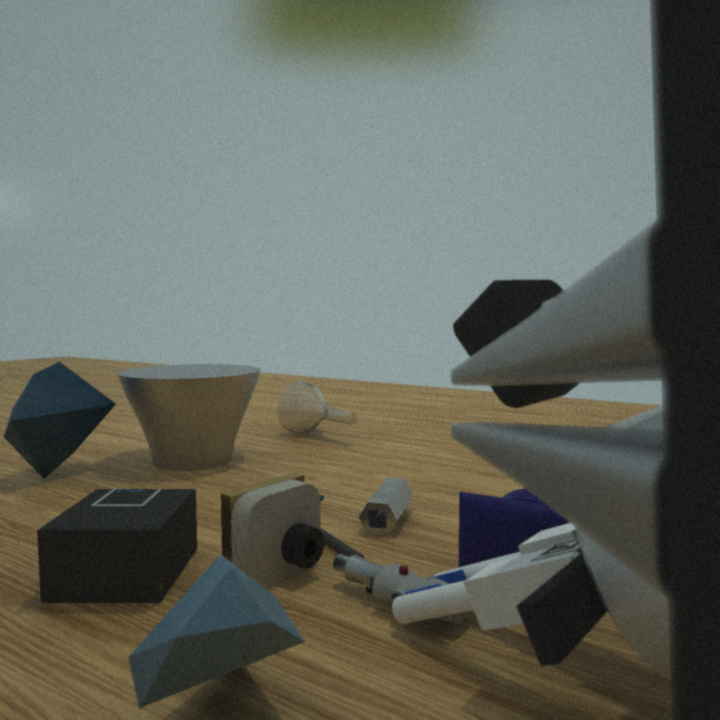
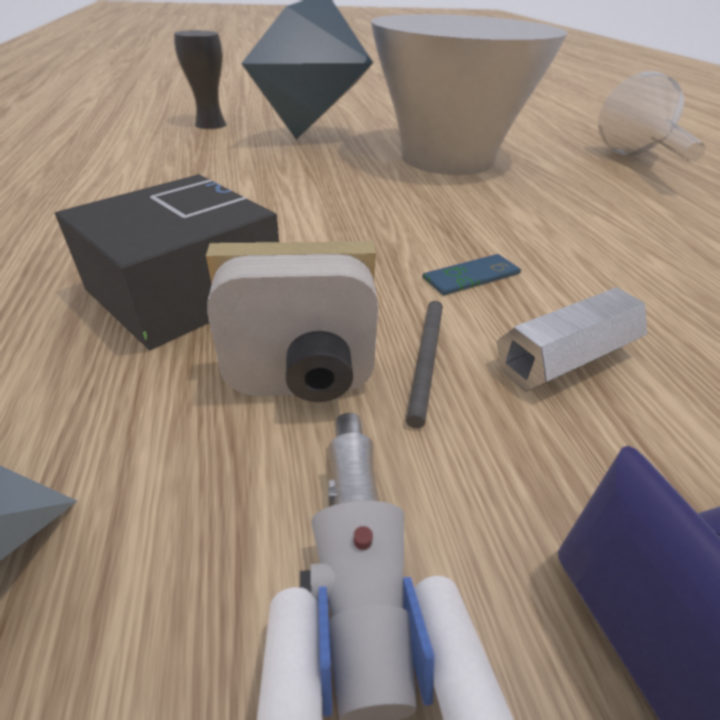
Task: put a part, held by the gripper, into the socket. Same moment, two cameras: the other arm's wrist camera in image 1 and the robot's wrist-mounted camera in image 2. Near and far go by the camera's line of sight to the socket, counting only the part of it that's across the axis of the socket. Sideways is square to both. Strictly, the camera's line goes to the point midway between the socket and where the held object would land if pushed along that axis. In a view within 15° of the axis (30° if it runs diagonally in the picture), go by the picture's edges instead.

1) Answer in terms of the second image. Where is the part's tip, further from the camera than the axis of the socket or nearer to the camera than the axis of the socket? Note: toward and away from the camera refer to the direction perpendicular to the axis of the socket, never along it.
Further
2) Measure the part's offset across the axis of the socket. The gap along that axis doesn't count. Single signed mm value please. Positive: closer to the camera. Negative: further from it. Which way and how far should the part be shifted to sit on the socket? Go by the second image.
6.5
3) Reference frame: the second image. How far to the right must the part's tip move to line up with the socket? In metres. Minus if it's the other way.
-0.0068
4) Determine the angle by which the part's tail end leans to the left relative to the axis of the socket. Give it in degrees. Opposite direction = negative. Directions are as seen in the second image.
0
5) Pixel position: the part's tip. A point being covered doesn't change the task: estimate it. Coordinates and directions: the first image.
(338, 562)
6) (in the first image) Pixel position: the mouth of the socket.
(310, 548)
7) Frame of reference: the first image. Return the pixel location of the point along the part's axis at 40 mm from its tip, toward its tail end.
(409, 588)
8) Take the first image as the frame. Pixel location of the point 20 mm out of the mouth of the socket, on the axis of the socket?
(343, 560)
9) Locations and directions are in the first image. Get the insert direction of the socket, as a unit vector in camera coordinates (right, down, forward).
[-0.76, -0.06, 0.65]
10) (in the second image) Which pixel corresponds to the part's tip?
(348, 421)
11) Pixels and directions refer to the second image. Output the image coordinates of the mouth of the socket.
(319, 379)
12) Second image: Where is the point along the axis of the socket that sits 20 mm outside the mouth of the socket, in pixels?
(322, 436)
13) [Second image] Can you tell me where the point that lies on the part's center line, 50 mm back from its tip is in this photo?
(368, 621)
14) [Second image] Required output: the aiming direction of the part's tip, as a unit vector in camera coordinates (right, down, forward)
[-0.09, -0.65, 0.75]
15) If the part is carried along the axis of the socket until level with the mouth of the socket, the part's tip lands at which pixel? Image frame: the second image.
(345, 394)
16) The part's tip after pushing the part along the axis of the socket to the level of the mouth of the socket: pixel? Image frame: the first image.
(321, 556)
